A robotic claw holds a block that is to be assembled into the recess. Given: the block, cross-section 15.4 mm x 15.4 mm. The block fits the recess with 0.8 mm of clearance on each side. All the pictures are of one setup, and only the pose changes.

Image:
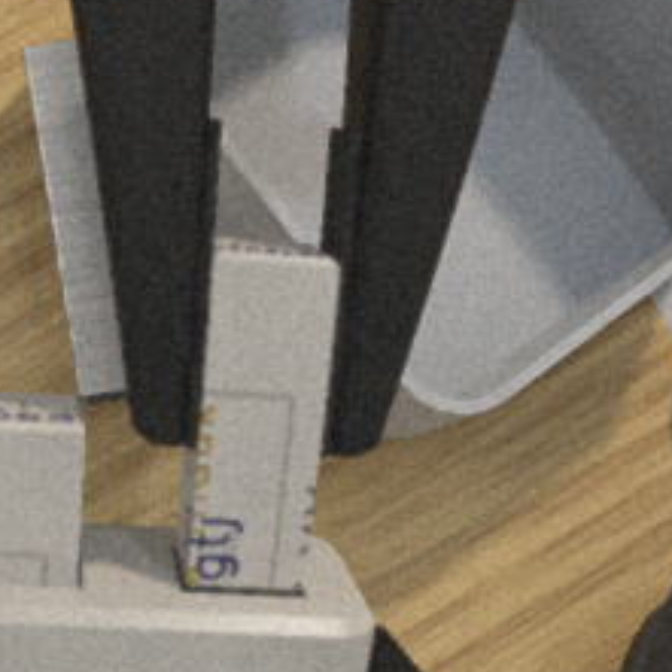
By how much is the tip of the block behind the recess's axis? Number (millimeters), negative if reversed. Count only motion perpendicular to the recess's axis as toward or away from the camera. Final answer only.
-0.5

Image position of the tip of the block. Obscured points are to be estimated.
[236, 569]

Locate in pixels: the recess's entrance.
[235, 569]

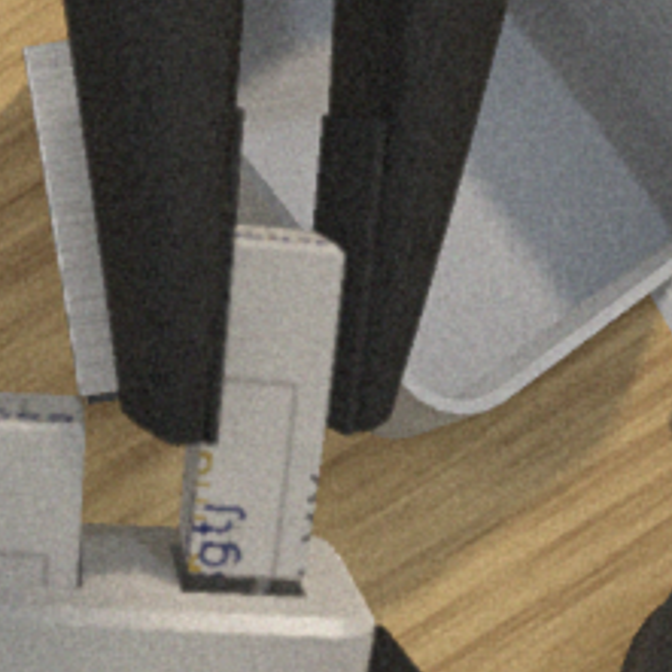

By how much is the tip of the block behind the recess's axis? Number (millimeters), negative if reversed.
-0.1

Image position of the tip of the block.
[238, 557]

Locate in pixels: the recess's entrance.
[235, 569]

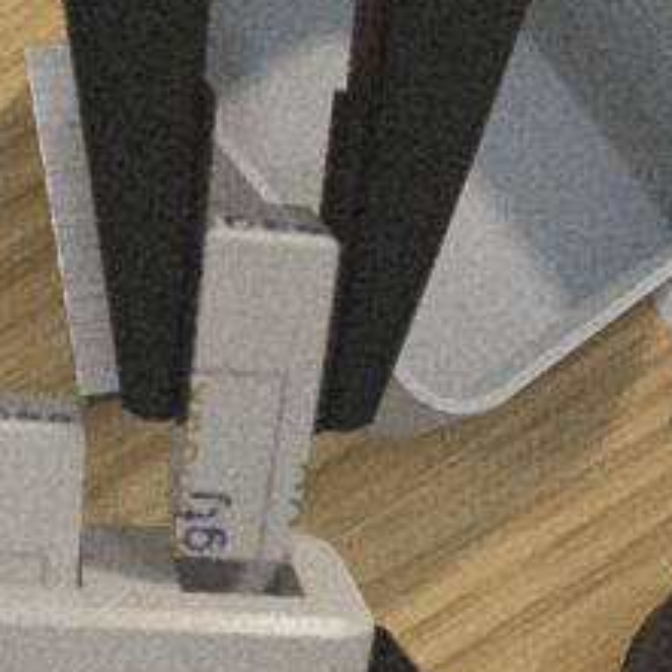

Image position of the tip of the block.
[225, 533]

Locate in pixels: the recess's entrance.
[235, 569]

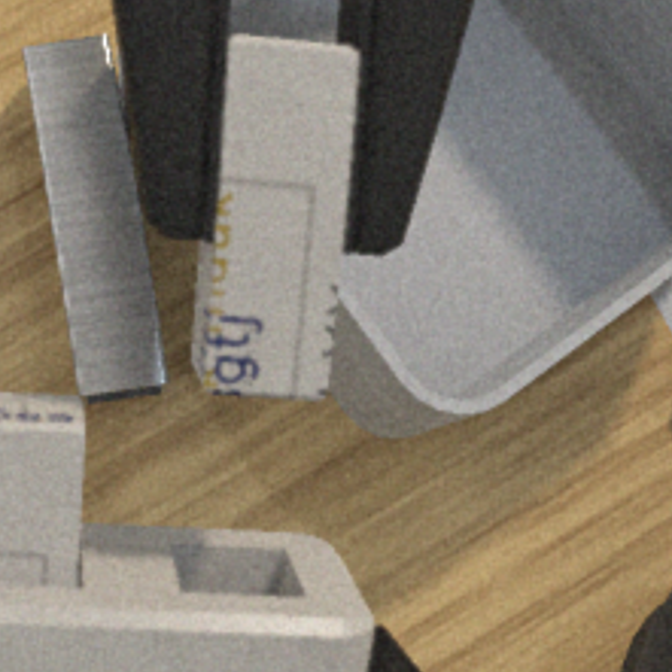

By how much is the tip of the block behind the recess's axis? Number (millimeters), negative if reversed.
0.0

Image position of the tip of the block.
[255, 384]

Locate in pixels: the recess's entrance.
[235, 569]

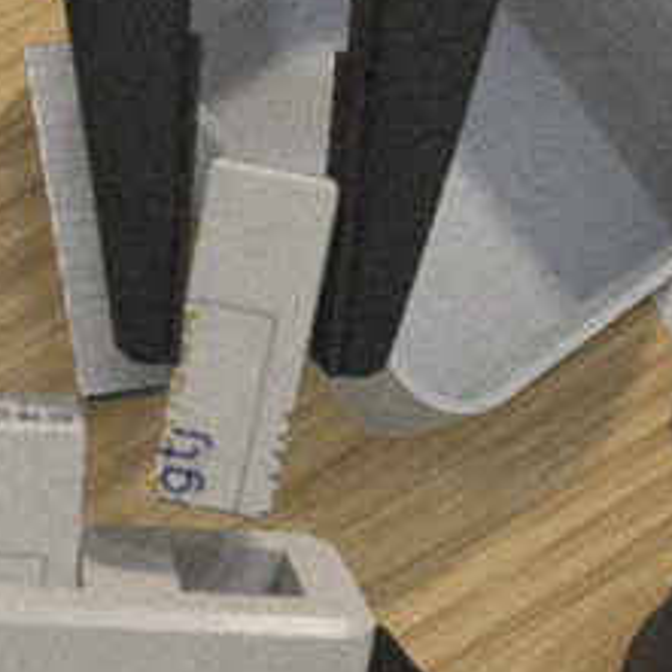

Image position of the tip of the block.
[209, 494]

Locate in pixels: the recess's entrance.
[235, 569]

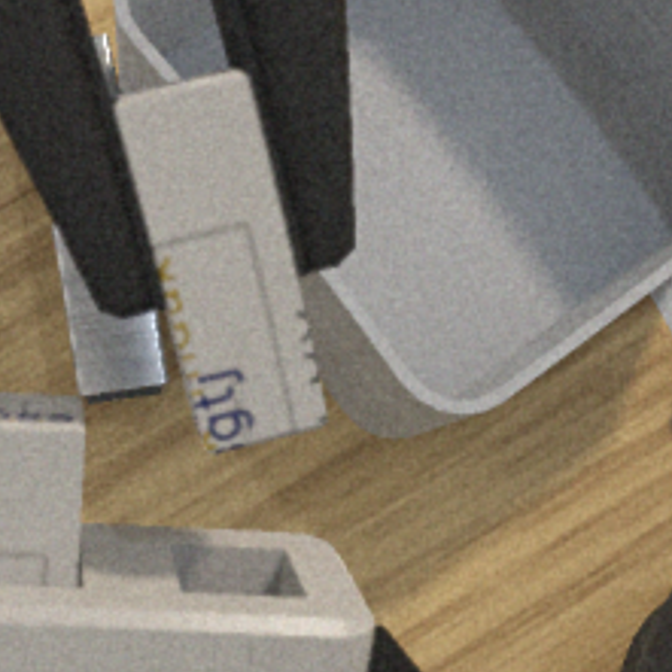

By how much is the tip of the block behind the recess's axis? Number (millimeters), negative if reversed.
-4.5

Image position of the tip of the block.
[258, 425]

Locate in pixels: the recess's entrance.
[235, 569]

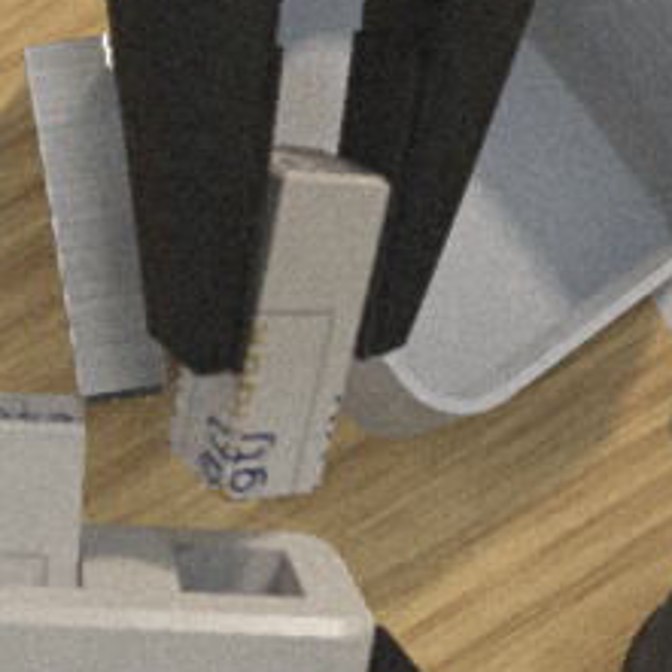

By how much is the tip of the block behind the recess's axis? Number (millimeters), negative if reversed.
3.9

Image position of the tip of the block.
[240, 473]

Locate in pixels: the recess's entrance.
[235, 569]

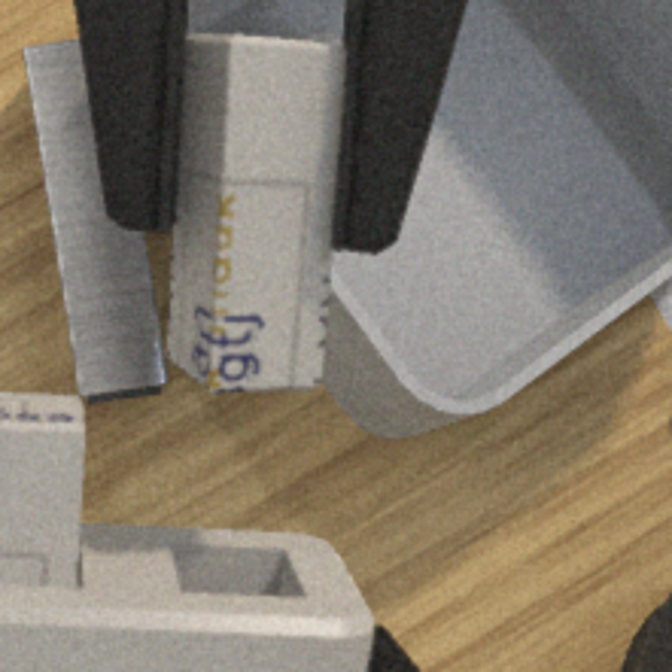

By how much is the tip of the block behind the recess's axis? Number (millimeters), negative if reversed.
2.1

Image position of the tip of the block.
[241, 376]

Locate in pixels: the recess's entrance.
[235, 569]
